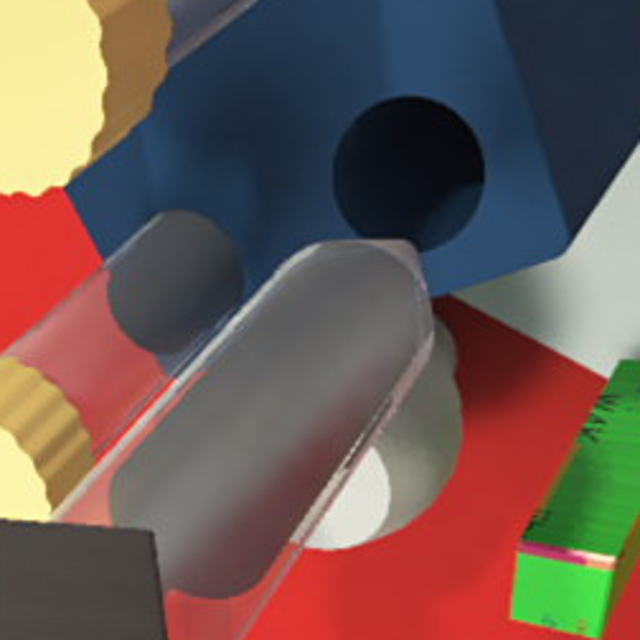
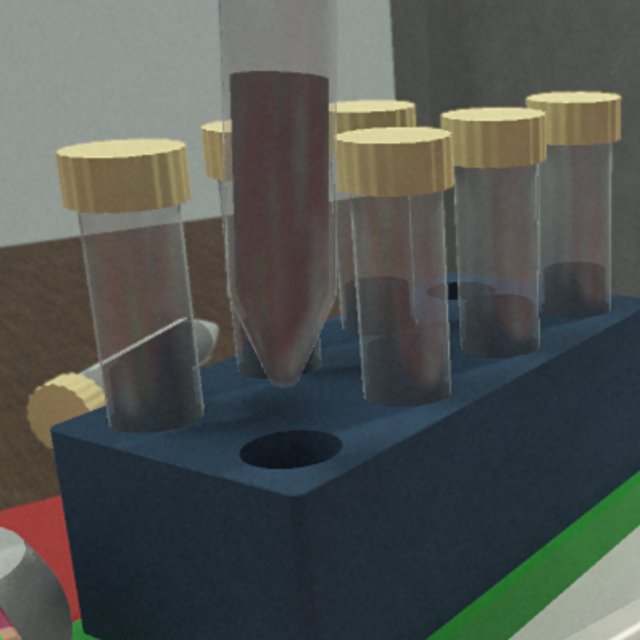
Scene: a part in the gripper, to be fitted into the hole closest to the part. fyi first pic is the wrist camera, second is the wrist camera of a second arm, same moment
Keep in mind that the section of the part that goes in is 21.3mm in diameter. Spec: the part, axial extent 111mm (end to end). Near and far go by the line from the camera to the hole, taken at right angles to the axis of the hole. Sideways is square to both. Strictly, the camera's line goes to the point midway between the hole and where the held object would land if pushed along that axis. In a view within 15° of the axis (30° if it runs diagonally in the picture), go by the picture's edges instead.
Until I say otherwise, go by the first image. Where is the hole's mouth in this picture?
(405,179)

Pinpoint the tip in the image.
(397,259)

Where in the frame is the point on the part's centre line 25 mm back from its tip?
(325,351)

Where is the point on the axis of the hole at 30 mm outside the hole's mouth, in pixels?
(311,283)

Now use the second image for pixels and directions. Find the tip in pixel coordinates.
(284,382)

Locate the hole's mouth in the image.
(291,448)

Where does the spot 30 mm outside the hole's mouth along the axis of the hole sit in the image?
(278,314)

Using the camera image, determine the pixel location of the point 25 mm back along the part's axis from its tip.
(282,264)

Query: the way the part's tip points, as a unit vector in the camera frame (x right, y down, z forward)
[-0.06, 0.94, 0.35]

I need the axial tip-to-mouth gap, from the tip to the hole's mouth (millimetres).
17.4

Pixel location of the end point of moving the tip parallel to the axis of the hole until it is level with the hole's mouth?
(291,461)

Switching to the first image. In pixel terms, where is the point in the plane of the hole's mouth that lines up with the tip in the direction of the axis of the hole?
(447,200)

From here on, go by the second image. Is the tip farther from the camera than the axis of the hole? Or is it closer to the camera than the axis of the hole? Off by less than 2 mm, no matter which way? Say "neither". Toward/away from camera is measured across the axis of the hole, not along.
Closer

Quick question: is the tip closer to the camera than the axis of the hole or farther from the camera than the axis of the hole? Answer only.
Closer

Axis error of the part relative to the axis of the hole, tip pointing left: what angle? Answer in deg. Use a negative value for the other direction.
4.0

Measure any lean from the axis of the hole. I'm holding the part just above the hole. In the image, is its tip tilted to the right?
No

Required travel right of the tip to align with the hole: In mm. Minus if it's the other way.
0.2

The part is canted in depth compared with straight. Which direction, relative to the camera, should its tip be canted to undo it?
Toward the camera

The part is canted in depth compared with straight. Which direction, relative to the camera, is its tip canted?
Away from the camera
